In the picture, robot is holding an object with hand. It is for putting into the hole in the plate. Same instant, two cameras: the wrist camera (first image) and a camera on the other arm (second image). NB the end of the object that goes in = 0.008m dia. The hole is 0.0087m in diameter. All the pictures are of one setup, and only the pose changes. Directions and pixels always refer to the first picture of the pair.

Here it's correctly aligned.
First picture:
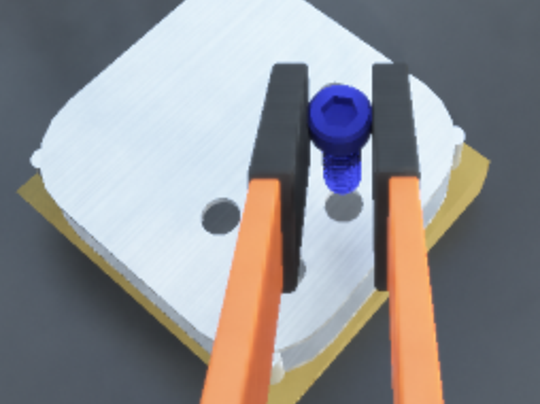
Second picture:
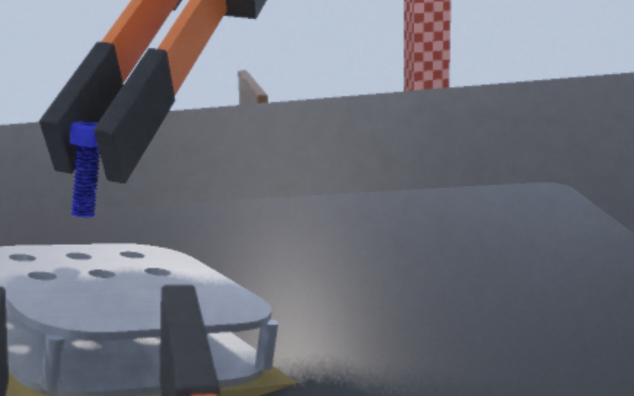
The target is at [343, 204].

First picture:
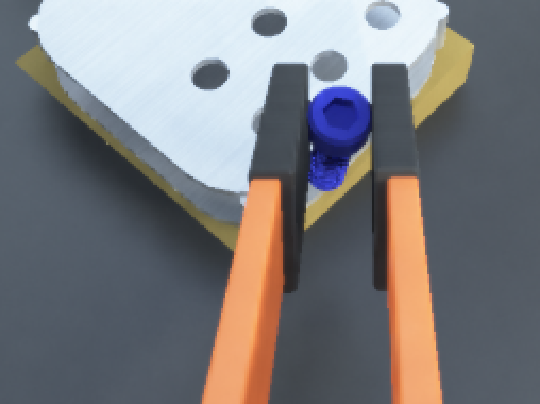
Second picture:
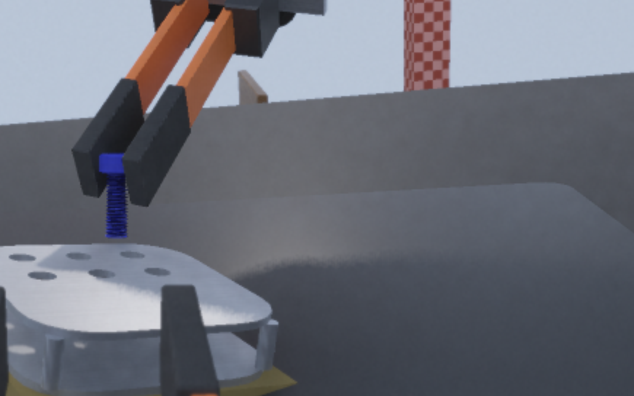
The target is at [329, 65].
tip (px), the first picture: [325, 174]
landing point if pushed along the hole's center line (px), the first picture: [326, 177]

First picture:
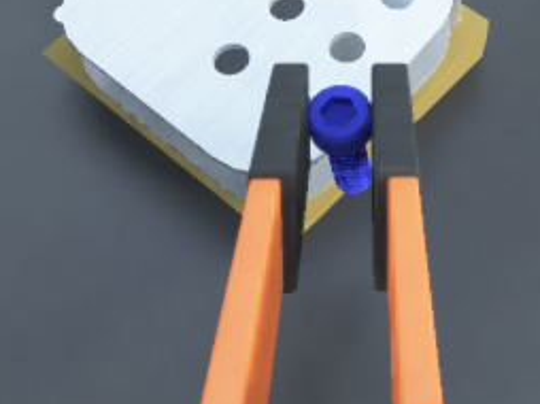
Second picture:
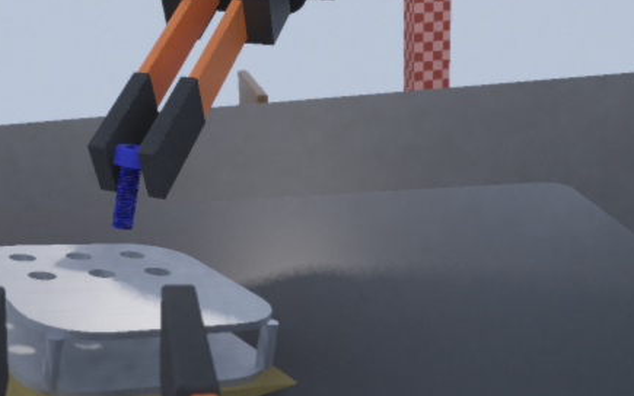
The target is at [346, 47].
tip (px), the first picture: [353, 177]
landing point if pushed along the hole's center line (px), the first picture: [353, 183]

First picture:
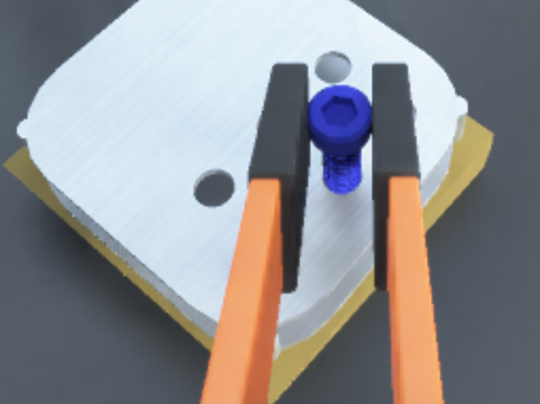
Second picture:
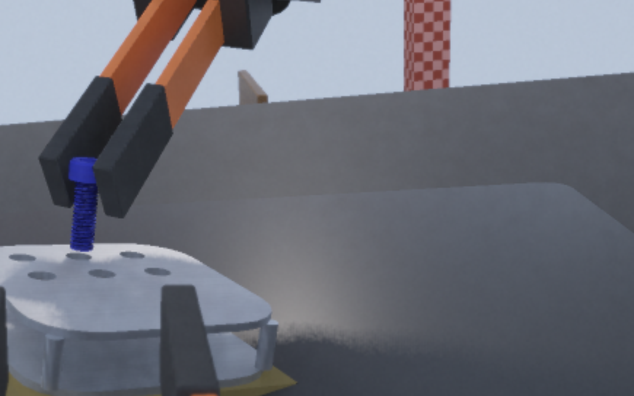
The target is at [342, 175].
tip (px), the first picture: [342, 177]
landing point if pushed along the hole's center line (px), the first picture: [342, 181]
